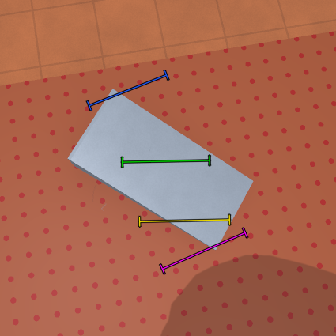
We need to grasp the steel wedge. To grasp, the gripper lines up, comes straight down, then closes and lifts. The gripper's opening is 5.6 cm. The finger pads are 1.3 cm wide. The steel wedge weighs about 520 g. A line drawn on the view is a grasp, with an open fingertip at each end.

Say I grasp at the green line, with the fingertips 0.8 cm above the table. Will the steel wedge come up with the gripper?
No
